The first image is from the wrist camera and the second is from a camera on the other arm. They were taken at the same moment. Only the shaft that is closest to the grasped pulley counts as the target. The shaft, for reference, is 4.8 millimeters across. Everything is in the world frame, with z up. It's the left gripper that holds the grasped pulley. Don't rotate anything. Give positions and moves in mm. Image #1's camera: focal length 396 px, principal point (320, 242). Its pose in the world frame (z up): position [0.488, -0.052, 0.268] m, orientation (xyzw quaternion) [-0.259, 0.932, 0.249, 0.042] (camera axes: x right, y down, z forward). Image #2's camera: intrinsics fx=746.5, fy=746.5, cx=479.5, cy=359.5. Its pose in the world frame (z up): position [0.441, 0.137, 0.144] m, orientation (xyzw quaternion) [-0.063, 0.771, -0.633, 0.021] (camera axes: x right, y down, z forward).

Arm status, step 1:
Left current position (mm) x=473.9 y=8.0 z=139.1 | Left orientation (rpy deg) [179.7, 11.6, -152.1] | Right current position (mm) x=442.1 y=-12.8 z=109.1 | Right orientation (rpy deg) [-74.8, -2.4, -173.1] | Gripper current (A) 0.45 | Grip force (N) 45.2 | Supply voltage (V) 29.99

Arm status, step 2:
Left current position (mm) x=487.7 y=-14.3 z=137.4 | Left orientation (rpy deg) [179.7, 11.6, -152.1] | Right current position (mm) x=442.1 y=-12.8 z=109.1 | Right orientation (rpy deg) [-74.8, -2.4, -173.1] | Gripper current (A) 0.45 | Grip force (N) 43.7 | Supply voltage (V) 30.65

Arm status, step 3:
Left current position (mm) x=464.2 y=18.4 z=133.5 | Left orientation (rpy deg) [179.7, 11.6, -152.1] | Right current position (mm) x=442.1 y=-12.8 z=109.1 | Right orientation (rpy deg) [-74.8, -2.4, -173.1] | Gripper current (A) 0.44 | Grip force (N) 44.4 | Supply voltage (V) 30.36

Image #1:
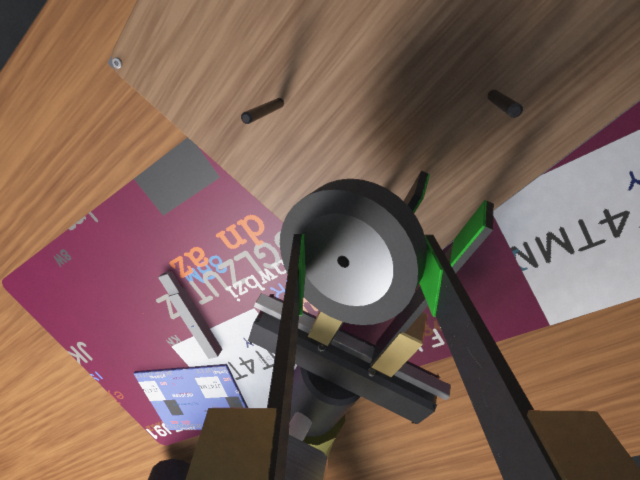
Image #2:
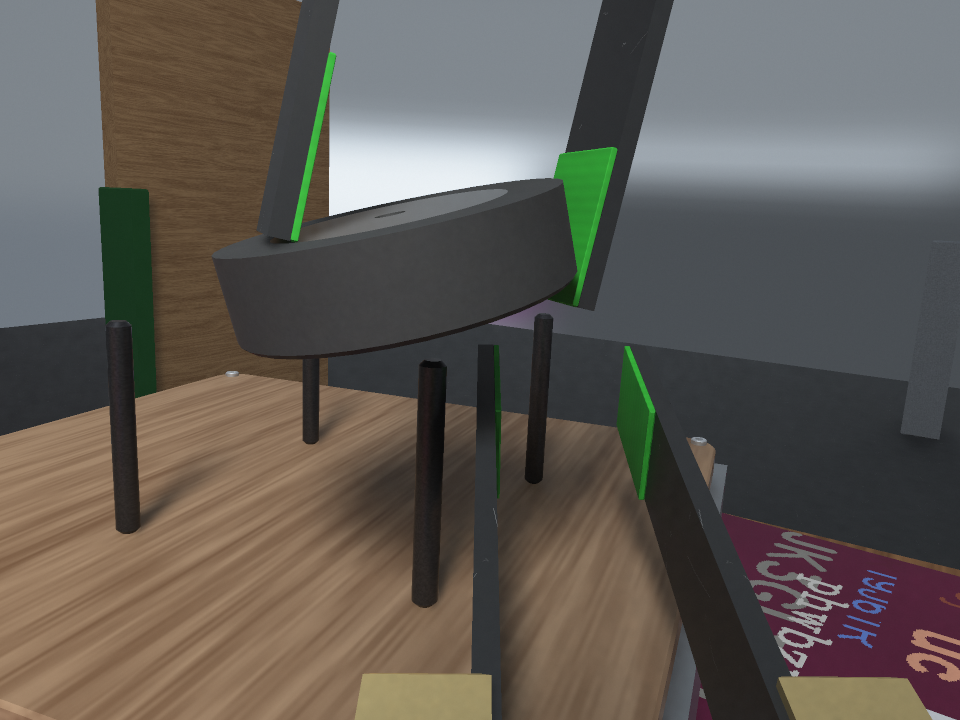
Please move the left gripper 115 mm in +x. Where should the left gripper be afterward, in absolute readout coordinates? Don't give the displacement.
x=579.2 y=18.4 z=133.5
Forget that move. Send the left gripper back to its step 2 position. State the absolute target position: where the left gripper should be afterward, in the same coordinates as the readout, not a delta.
x=487.7 y=-14.3 z=137.4
